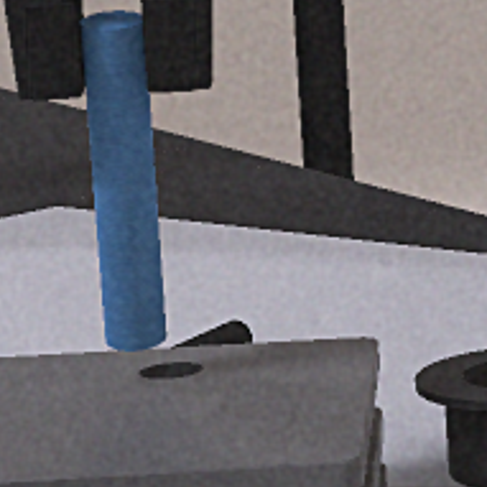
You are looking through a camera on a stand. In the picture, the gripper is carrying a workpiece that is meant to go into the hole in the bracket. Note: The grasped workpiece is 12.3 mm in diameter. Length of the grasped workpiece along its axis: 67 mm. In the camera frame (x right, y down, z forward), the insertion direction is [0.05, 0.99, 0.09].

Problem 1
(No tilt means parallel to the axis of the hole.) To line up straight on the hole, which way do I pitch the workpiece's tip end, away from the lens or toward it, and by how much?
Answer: Toward the lens, 12°
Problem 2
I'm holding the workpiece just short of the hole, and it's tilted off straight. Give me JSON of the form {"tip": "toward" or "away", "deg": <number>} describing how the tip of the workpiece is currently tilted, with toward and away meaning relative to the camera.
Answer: {"tip": "away", "deg": 12}
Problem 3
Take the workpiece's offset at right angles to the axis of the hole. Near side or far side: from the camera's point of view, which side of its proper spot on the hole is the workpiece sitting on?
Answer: Near side
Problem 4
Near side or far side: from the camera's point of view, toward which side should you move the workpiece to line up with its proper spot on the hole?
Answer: Far side
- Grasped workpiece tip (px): (136,338)
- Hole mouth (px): (171,370)
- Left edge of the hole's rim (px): (138,373)
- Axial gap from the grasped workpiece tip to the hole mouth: 8.3 mm
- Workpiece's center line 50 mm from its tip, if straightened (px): (118,92)
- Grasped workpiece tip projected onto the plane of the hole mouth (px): (138,378)
